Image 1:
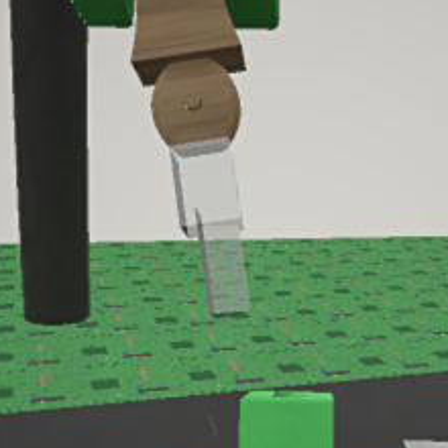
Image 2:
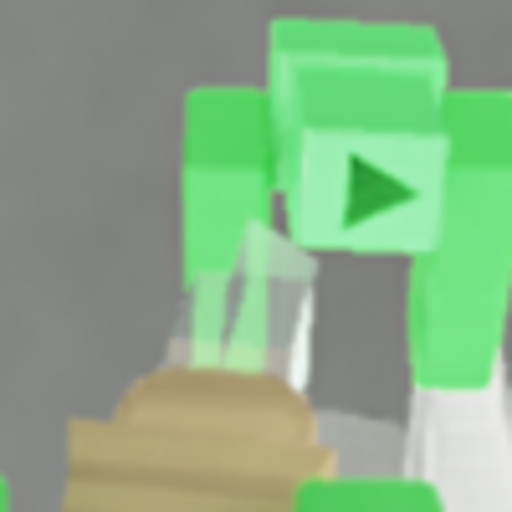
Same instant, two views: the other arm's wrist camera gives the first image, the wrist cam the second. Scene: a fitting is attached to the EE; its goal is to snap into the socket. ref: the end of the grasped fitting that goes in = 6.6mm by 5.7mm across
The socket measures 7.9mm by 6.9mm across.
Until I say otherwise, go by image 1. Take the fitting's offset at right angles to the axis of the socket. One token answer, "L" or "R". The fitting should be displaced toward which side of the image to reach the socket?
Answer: R
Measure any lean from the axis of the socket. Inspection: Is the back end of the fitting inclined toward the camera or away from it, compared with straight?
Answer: The back end is inclined 6° away from the camera.
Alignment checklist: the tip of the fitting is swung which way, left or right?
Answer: right
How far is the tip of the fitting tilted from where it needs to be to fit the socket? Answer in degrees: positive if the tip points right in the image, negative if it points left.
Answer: +10°
